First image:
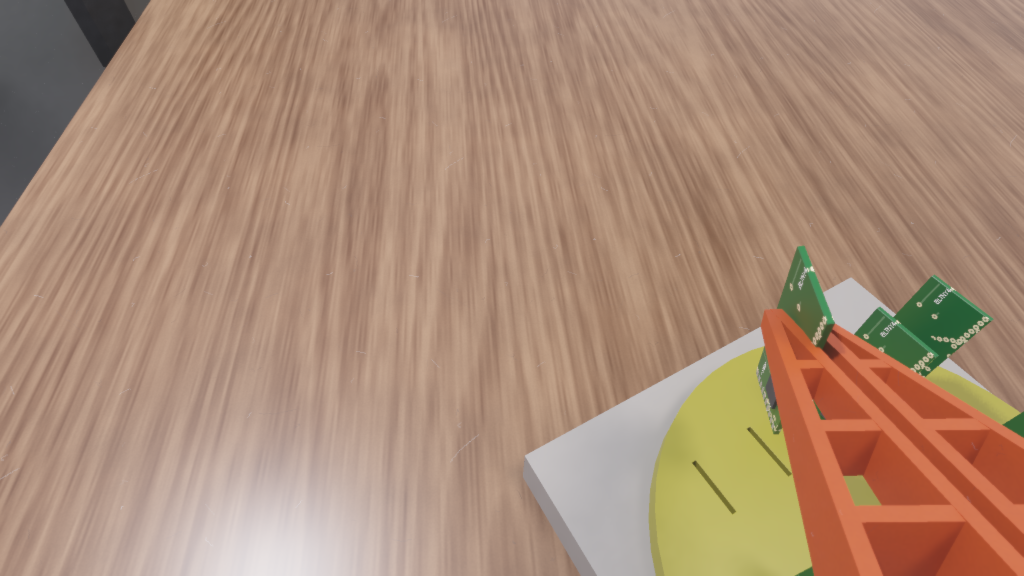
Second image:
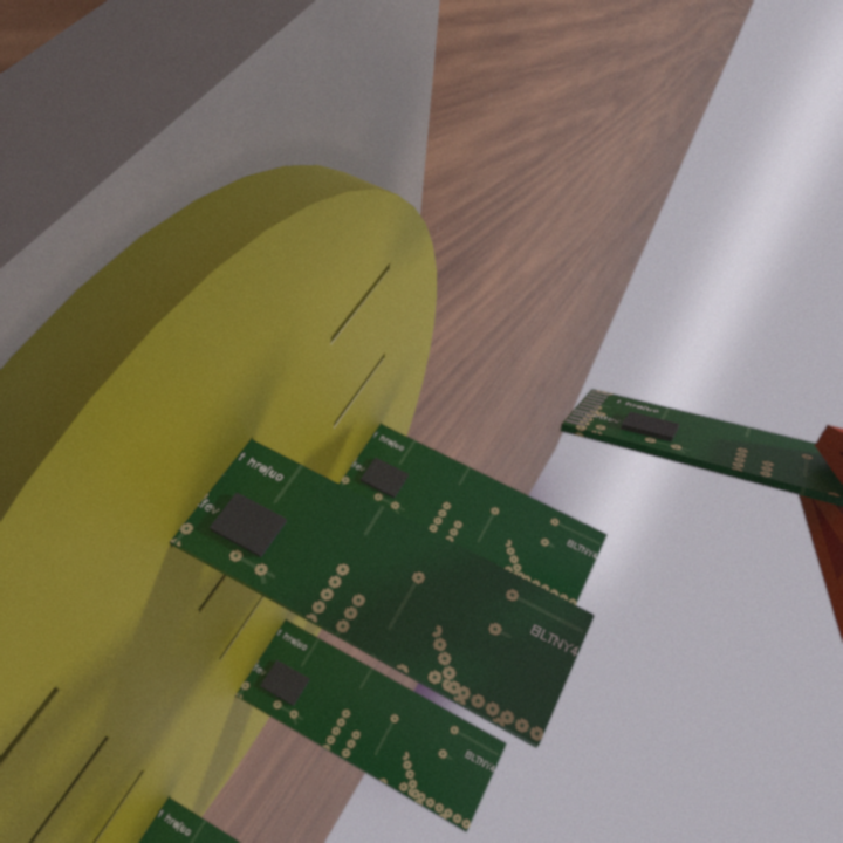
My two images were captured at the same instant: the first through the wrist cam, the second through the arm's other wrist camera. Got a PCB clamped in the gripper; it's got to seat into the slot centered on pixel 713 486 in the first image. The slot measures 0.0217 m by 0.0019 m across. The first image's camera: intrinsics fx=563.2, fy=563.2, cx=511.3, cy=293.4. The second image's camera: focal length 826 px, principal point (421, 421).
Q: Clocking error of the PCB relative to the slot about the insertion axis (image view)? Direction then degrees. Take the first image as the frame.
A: CW 29 deg
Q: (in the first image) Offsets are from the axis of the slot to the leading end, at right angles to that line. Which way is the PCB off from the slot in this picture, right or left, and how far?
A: Right, 6.4 mm
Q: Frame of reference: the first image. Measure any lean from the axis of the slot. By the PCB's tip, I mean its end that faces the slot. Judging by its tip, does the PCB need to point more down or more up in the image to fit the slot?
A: down
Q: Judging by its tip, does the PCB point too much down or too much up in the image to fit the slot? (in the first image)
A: up
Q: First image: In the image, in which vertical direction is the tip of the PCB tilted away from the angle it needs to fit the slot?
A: Up
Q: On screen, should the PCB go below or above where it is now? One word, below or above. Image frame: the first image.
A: below
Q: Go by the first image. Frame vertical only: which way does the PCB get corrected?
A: Toward the bottom
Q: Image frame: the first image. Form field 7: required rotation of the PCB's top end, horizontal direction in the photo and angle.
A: Right, 13°
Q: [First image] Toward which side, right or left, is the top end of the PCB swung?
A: left
